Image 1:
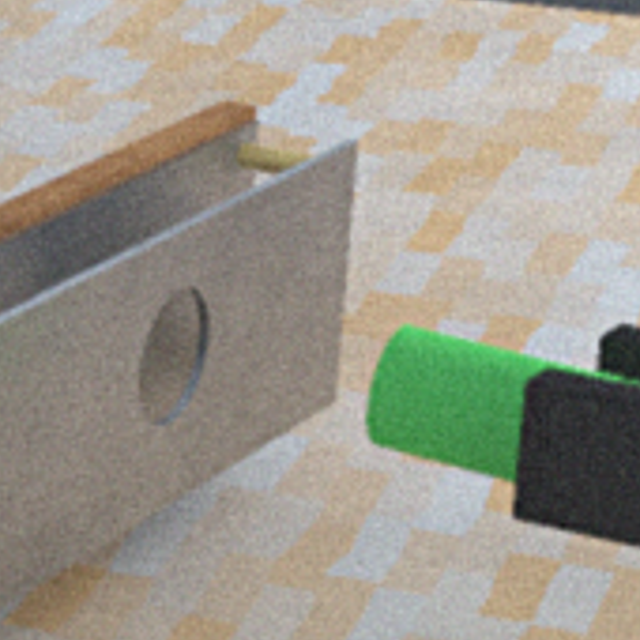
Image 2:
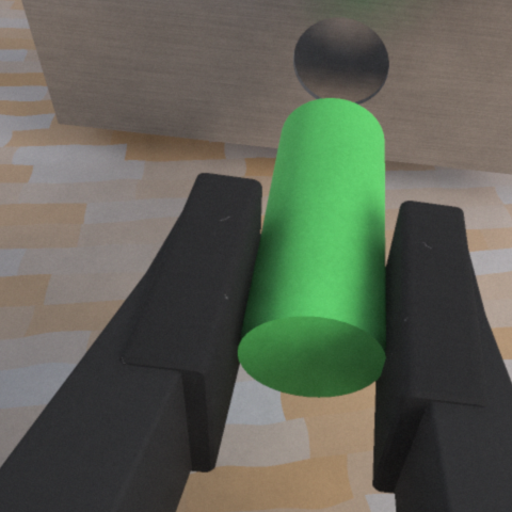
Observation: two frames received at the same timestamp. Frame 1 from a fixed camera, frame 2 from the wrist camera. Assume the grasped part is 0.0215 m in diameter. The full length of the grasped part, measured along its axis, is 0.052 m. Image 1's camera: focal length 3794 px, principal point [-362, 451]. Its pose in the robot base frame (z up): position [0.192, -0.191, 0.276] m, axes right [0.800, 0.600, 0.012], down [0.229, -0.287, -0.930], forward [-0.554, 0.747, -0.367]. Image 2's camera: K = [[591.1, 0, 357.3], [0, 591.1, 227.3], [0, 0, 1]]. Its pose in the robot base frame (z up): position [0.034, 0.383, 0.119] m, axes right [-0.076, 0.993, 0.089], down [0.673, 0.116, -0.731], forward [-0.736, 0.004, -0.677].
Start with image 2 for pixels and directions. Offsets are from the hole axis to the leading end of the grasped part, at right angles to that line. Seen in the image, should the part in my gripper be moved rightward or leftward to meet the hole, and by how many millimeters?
Leftward, 1 mm
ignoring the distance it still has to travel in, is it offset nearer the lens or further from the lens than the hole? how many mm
nearer the lens, 4 mm
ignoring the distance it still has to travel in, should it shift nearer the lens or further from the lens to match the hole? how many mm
further from the lens, 4 mm
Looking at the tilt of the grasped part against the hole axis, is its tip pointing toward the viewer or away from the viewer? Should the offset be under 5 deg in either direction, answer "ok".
ok
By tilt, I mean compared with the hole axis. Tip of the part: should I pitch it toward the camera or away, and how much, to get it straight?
Away, 2°
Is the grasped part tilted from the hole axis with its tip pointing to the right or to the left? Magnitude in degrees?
left, 3 deg
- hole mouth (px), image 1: [174, 356]
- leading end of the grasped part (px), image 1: [392, 385]
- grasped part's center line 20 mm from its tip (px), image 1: [502, 414]
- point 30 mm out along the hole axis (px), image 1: [327, 393]
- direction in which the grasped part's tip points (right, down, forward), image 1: [-0.83, -0.25, 0.50]
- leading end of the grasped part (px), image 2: [332, 142]
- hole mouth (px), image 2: [341, 64]
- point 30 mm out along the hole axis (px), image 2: [329, 127]
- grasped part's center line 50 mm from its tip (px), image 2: [313, 348]
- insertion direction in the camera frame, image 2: [0.07, -0.67, 0.74]
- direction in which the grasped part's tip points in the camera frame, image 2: [0.03, -0.71, 0.71]
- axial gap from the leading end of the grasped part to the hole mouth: 41 mm
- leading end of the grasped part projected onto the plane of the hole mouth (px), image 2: [348, 52]
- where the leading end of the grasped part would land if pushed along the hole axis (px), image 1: [180, 334]
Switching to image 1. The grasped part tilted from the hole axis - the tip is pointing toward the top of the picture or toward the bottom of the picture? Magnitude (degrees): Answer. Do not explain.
up, 1 deg
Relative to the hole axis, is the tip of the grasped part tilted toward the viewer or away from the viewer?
toward
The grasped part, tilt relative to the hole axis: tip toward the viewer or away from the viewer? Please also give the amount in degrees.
toward, 3 deg
